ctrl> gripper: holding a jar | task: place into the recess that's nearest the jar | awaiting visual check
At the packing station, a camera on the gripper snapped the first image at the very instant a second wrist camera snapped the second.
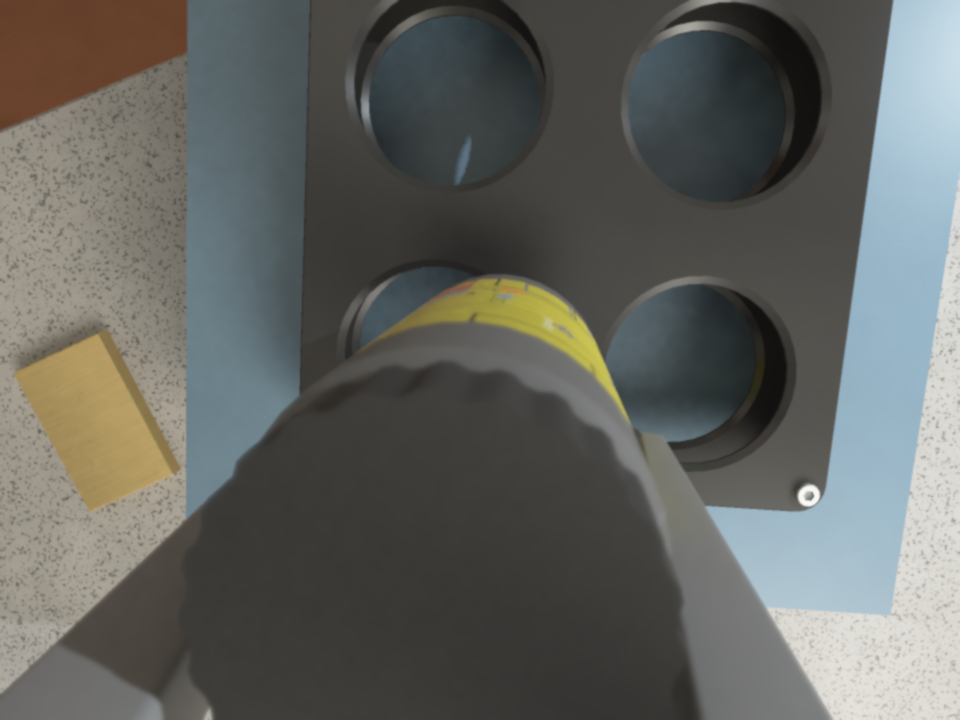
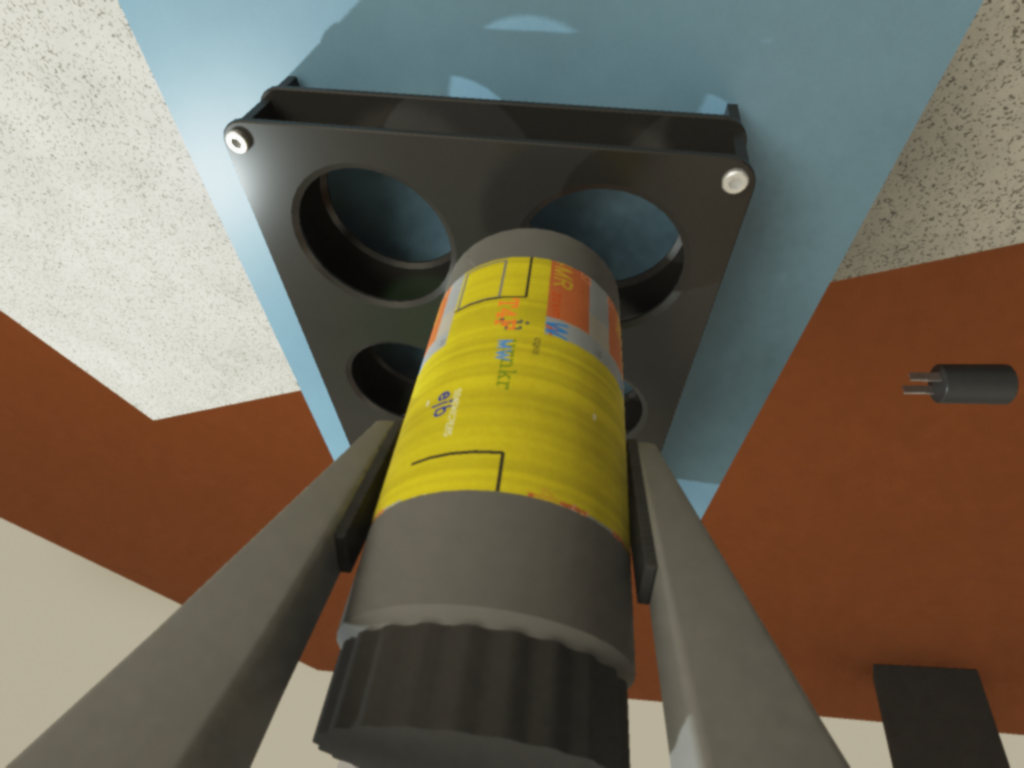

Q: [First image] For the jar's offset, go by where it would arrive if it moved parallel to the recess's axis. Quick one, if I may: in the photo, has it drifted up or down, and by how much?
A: Down, 0.7 mm
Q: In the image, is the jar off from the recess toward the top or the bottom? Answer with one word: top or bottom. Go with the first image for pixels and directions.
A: bottom
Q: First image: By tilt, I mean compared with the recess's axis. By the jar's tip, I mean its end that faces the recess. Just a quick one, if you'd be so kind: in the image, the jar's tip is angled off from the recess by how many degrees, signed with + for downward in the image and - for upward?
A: -3°
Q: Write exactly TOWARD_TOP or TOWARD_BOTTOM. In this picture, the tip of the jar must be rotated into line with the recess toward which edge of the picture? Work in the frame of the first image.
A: TOWARD_BOTTOM
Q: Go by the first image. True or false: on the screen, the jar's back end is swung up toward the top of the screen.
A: False
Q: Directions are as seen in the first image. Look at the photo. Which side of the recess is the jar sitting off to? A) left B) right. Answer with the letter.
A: B
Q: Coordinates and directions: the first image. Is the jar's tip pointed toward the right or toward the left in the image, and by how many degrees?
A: Toward the right, 4°
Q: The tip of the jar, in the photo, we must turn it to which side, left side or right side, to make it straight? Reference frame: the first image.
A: left
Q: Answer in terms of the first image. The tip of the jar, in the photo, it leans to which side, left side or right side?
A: right
